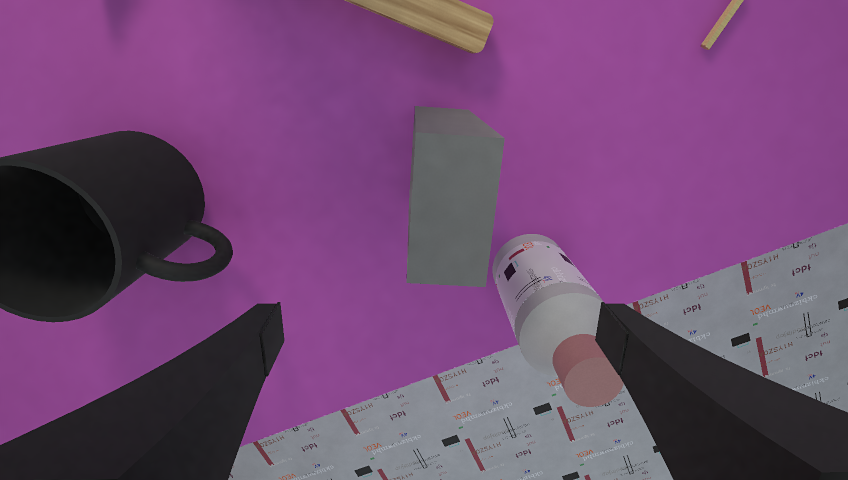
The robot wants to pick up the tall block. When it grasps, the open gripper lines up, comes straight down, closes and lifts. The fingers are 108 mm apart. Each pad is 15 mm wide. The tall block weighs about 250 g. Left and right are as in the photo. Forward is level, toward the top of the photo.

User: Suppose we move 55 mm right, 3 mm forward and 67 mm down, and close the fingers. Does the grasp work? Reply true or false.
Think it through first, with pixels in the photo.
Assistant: Open fingertips: [435, 241] and [660, 241]
Their height above the table: 102 mm
Way in: a finger hits the tall block at [437, 276].
Answer: false

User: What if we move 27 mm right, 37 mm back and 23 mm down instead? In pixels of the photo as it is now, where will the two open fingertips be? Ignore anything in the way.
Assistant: [372, 370] and [630, 369]

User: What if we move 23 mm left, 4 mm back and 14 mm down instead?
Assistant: [232, 312] and [523, 312]

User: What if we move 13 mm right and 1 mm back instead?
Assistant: [322, 323] and [636, 322]

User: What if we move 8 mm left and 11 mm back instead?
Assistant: [263, 349] and [571, 348]

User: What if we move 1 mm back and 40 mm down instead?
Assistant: [308, 274] and [562, 274]

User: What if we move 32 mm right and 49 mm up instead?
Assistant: [363, 424] and [801, 421]

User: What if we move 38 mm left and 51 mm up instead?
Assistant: [61, 436] and [519, 432]
